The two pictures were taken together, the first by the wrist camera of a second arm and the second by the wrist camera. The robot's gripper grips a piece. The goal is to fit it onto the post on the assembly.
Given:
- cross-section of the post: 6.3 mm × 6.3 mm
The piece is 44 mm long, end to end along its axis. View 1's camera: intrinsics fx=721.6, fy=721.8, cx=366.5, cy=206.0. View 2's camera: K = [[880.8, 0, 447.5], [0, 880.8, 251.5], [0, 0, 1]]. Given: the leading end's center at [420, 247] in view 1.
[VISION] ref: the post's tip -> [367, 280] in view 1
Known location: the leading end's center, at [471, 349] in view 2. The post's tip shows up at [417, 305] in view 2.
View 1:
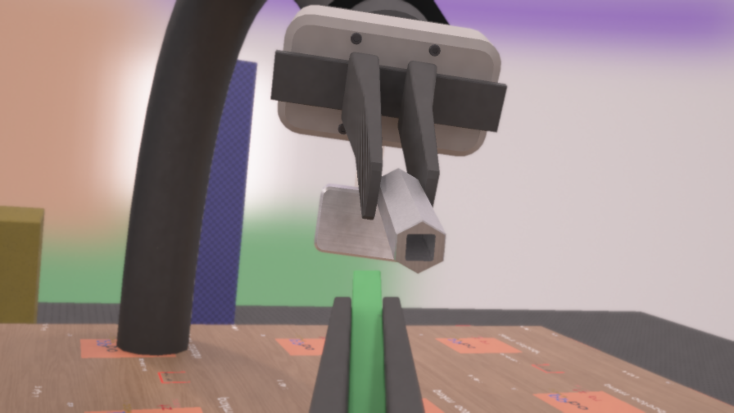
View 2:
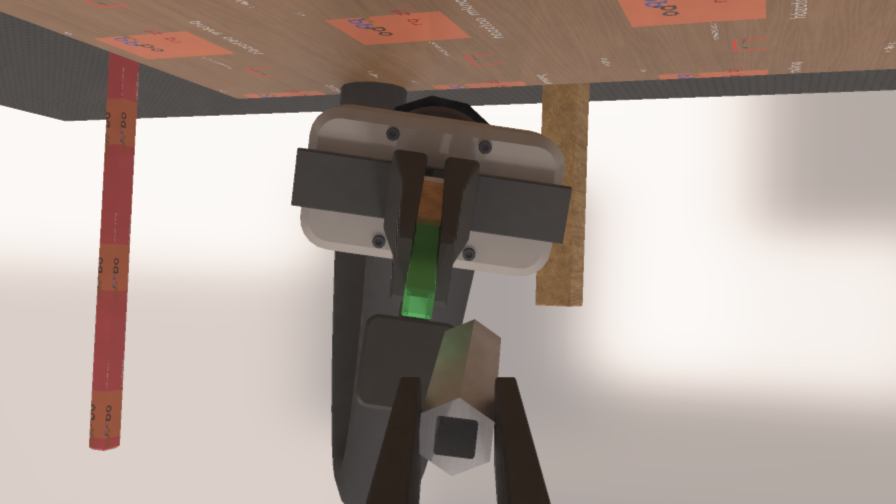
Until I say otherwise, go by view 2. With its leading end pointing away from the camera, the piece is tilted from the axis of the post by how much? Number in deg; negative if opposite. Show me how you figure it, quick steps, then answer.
Leading end at [471, 349]
30 mm back along its center line: [461, 404]
If it were straight, that would be at [474, 416]
The difference has a component of 11.0 px nearer to the camera
At about 5.19 px/mm, that's 11.0 / 5.19 = 2.1 mm
Its rear end leans asin(2.1 / 30) = 4° that way, so its leading end points further from the camera
Answer: 4
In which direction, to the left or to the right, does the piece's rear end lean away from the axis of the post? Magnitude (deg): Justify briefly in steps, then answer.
Leading end at [471, 349]
30 mm back along its center line: [461, 404]
If it were straight, that would be at [474, 416]
The difference has a component of 13.0 px to the left
At about 5.71 px/mm, that's 13.0 / 5.71 = 2.3 mm
Its rear end leans asin(2.3 / 30) = 4° that way, so its leading end points to the right
Answer: 4° left
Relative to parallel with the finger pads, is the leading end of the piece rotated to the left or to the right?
right
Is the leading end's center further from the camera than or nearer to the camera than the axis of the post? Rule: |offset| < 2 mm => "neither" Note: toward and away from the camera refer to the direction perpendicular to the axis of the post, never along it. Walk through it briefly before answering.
Leading end at [471, 349], post at [417, 305]
Gap along the axis ≈ 2.1 mm
Pushed straight on, it lands at [471, 345]
Its miss has a component of 38.4 px further from the camera
Scale that way ≈ 4.48 px/mm
Offset = 38.4 / 4.48 = 8.6 mm
Answer: further
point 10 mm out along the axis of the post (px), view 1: [367, 260]
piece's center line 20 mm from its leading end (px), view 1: [408, 218]
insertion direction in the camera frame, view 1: [0.00, 0.38, -0.92]
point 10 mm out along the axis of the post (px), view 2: [415, 322]
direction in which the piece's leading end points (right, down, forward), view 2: [0.08, -0.21, 0.97]
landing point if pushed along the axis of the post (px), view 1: [420, 251]
